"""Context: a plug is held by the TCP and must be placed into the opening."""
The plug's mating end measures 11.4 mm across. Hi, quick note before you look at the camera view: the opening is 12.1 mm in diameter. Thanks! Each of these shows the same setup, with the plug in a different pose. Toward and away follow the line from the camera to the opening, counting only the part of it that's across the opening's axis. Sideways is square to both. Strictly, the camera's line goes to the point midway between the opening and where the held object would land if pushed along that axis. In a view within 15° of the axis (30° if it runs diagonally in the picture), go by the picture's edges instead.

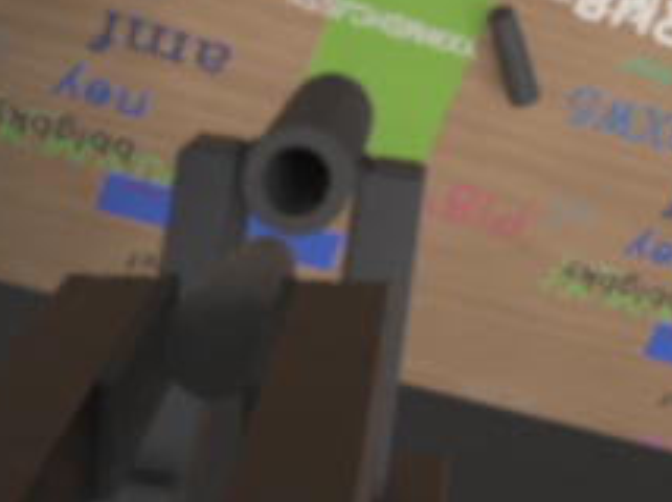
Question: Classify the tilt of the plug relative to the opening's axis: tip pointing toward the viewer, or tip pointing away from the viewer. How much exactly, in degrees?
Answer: away, 9°
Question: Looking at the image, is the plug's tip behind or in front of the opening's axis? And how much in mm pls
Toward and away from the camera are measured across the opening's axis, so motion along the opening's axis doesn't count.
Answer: behind, 3.4 mm
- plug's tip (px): (263, 269)
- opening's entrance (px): (296, 180)
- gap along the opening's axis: 29.7 mm

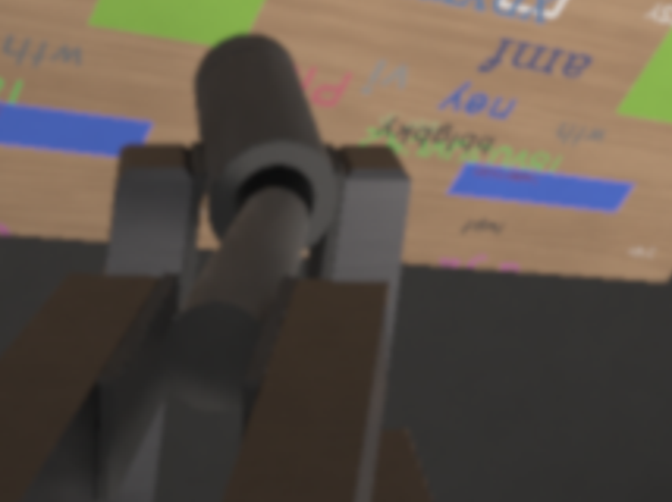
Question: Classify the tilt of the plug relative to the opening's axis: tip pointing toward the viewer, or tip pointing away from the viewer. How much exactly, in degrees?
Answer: away, 10°
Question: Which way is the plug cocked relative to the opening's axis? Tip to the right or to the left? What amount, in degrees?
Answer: right, 15°
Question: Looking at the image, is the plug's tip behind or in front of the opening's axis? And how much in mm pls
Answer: behind, 1.5 mm
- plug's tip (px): (274, 222)
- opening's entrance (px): (273, 202)
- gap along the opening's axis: 2.6 mm

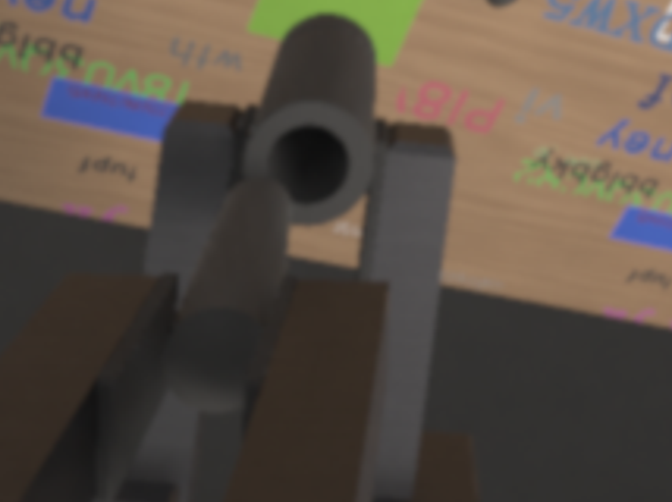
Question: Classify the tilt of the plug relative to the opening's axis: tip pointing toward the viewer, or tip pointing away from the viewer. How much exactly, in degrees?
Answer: 0°
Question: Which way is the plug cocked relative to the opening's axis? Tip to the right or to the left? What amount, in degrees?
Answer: 0°
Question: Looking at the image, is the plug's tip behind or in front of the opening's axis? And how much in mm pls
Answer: behind, 7.2 mm
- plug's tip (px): (257, 209)
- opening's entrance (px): (308, 164)
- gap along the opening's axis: 1.5 mm

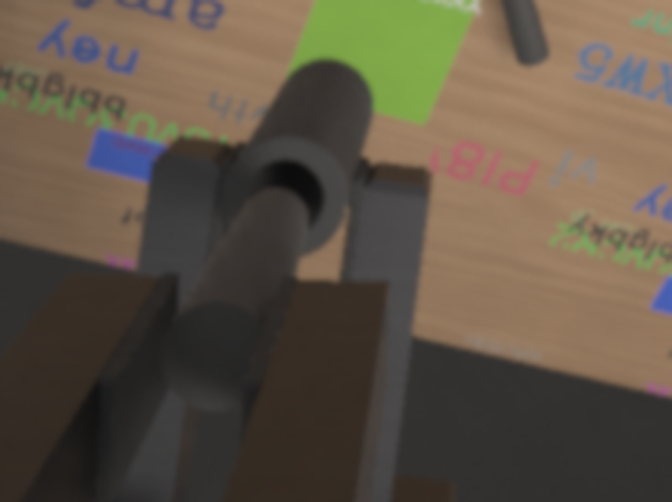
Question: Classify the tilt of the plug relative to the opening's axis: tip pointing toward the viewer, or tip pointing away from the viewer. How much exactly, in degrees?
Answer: 0°
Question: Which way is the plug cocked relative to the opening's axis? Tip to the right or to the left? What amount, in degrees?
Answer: 0°
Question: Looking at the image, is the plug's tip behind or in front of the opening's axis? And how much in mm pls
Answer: 0.0 mm
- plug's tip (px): (274, 222)
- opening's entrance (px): (285, 198)
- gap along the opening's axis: 8.7 mm

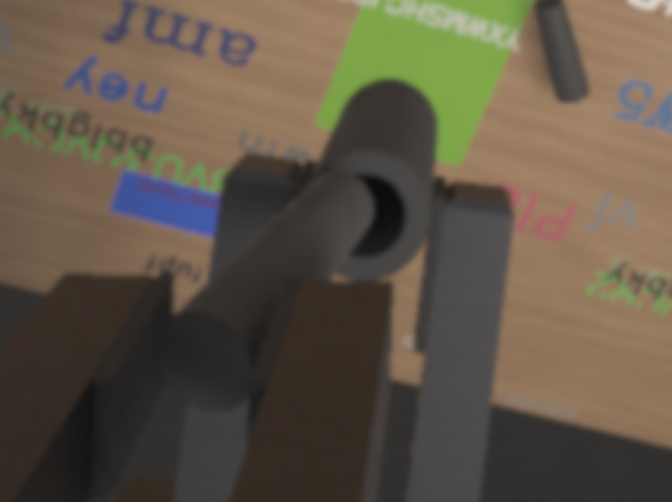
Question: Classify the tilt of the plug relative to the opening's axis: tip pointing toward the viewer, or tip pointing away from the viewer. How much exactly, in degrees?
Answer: toward, 15°
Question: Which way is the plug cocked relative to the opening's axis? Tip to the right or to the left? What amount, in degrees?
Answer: right, 15°
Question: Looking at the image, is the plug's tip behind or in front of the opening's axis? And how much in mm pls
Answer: in front, 1.6 mm
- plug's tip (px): (341, 203)
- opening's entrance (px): (365, 215)
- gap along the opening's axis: 2.5 mm

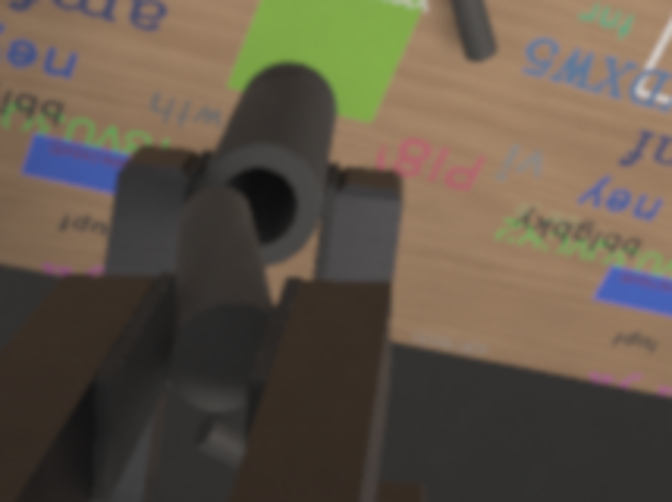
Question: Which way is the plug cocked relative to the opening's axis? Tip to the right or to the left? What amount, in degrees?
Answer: left, 11°
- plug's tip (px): (214, 219)
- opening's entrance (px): (257, 206)
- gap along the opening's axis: 6.8 mm

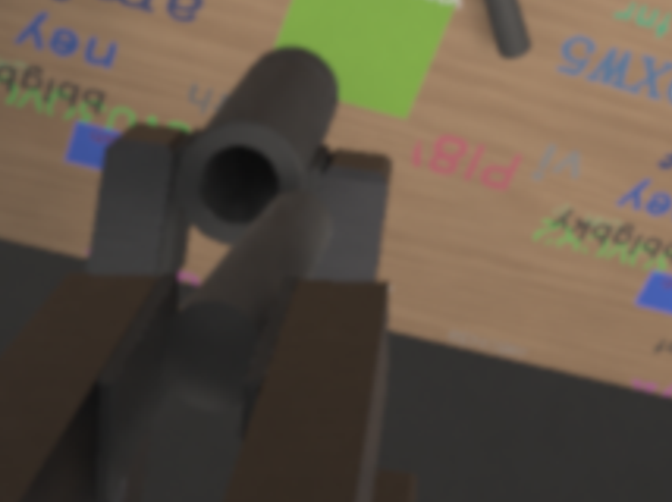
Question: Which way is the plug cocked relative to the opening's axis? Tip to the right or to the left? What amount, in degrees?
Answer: right, 6°
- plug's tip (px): (298, 224)
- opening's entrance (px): (239, 184)
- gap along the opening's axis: 6.2 mm

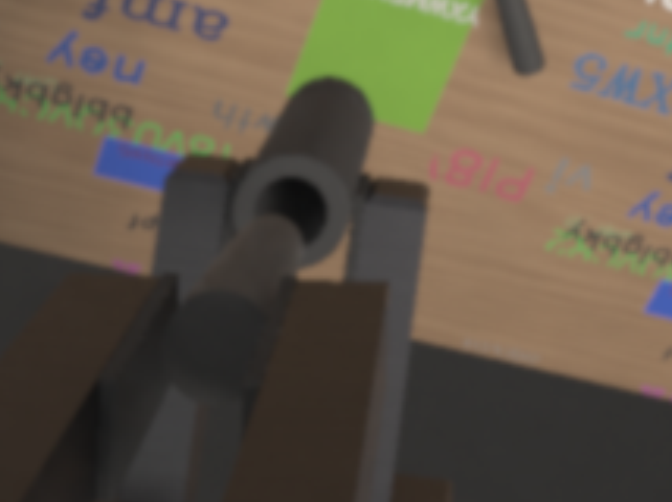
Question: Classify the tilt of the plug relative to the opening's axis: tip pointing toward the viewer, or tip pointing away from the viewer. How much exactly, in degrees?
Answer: away, 8°
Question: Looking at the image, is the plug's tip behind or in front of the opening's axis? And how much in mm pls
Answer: in front, 2.0 mm
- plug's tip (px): (269, 250)
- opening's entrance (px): (290, 212)
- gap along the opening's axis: 18.6 mm
